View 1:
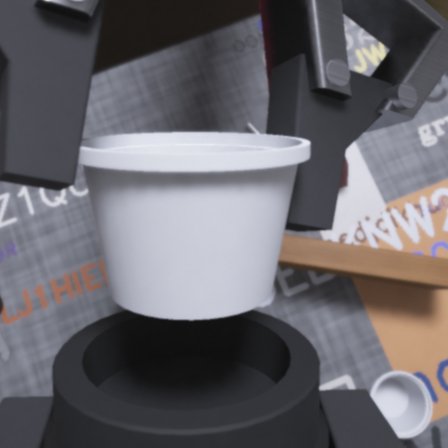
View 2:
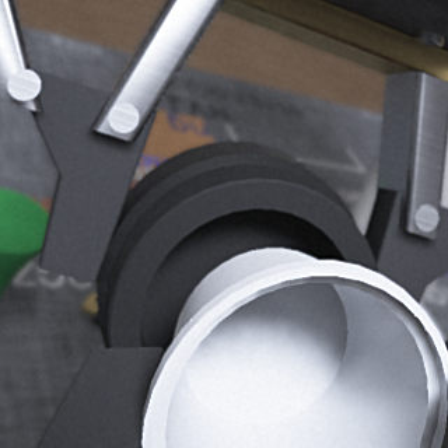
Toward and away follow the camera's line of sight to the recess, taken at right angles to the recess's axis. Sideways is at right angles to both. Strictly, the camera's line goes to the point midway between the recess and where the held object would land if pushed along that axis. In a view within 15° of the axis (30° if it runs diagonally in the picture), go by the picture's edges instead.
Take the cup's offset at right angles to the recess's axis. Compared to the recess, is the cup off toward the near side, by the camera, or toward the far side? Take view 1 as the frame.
Toward the near side, 1.3 mm.
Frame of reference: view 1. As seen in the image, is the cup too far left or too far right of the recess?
Too far right
